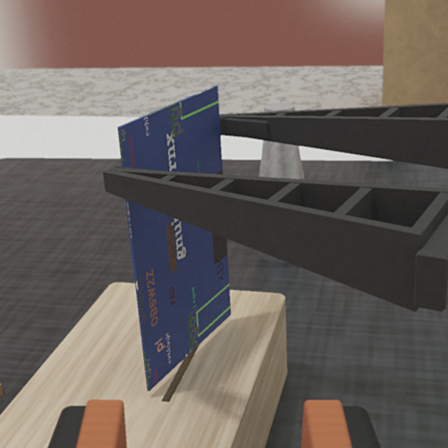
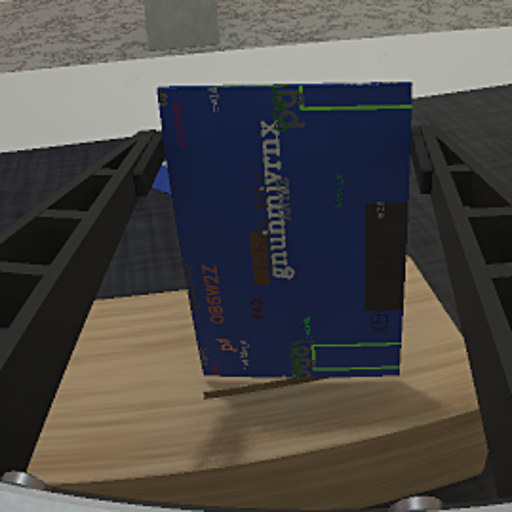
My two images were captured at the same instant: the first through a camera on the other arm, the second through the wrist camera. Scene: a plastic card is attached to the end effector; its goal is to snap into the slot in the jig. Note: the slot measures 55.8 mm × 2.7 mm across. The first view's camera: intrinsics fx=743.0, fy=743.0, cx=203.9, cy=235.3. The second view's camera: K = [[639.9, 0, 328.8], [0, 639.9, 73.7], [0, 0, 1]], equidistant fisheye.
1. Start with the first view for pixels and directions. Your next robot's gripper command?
Turn the plastic card 15° counterclockwise, as seen from its top. Move the plastic card 0.9 mm left and 1.3 mm away from the camera. Then slide it straight in.
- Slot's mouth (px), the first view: (190, 354)
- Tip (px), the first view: (192, 350)
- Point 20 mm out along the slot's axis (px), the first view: (185, 303)
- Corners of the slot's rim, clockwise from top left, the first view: (207, 314), (214, 315), (169, 401), (161, 400)
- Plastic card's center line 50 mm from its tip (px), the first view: (181, 215)
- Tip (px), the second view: (300, 377)
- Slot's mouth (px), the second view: (303, 379)
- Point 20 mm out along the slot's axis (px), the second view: (299, 327)
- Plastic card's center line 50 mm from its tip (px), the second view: (290, 229)
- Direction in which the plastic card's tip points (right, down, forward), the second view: [0.02, 0.94, 0.34]
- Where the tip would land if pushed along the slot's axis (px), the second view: (301, 382)
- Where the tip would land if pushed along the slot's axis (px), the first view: (193, 355)
